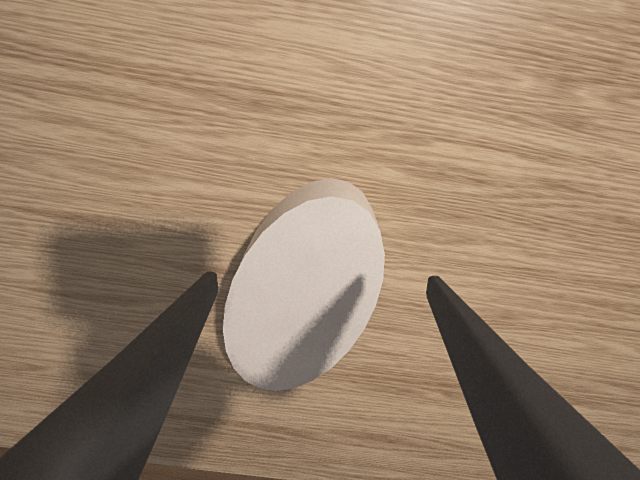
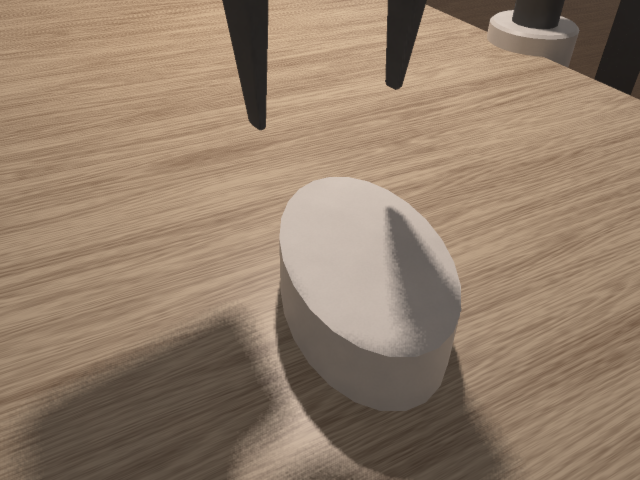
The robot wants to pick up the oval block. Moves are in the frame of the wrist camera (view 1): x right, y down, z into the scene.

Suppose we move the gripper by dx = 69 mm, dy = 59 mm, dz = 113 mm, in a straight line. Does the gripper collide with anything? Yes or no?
Yes
